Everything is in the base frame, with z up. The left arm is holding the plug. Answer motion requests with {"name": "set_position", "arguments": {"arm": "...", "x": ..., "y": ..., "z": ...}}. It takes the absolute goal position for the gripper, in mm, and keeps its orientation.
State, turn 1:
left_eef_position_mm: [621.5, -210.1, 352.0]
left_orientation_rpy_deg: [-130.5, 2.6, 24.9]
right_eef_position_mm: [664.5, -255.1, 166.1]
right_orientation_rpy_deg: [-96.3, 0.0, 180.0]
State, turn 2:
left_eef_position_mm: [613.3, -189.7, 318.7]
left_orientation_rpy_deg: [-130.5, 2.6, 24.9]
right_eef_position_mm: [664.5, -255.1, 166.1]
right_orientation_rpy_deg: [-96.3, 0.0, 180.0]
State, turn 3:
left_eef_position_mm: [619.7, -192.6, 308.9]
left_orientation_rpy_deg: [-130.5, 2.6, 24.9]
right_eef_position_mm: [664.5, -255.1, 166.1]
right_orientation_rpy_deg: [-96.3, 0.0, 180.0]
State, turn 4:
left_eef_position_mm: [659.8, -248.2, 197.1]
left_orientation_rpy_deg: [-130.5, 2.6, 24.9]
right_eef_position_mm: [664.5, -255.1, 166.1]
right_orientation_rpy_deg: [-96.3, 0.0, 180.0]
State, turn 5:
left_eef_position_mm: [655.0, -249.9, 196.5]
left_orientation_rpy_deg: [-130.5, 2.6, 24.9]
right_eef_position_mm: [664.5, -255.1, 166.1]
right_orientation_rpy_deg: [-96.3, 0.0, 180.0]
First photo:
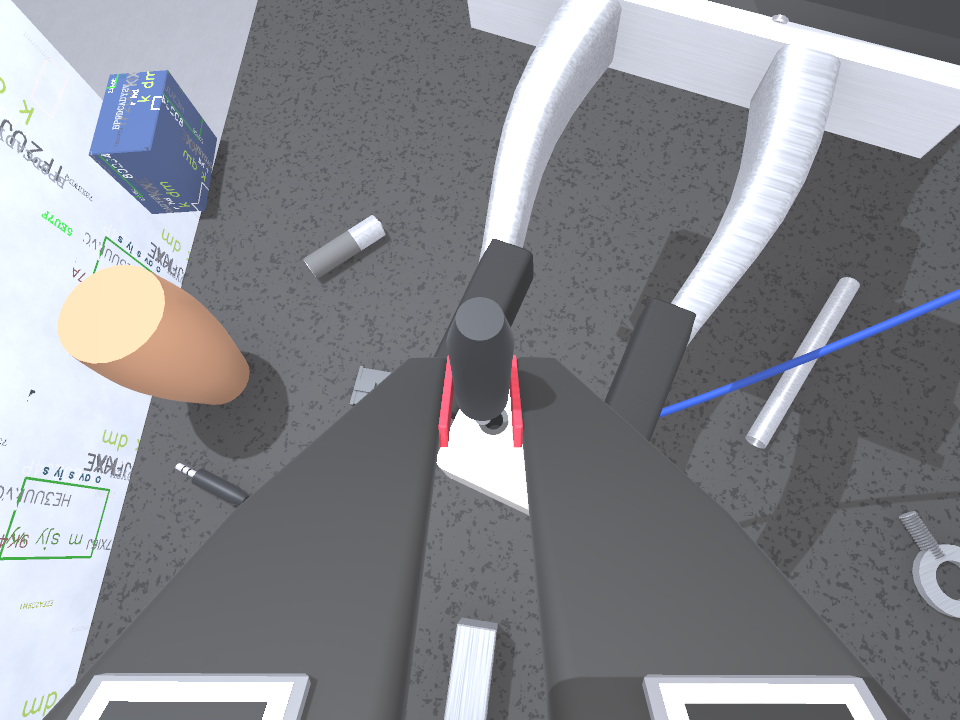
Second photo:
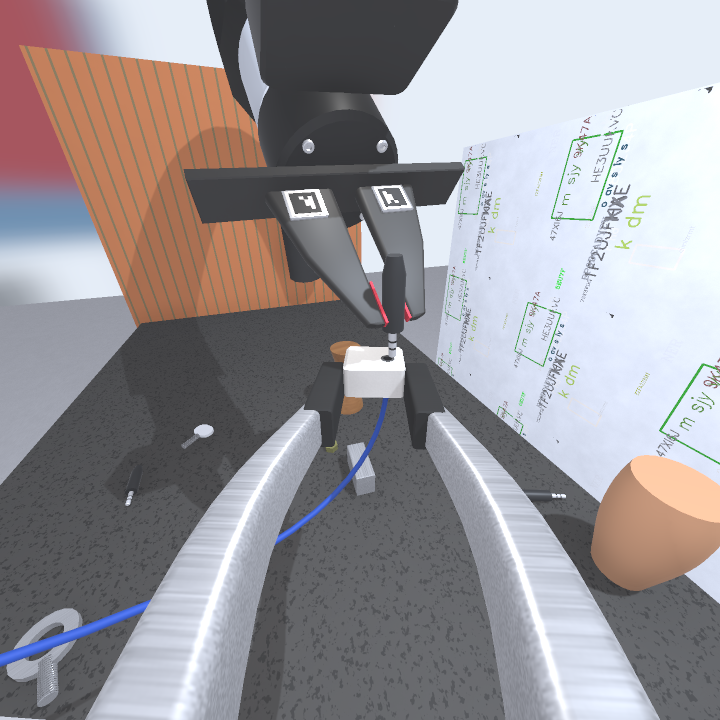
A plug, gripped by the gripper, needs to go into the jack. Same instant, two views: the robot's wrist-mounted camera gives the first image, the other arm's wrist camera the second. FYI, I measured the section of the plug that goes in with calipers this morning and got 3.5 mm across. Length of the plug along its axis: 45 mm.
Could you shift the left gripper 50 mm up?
{"name": "set_position", "arguments": {"arm": "left", "x": 655.0, "y": -249.9, "z": 246.5}}
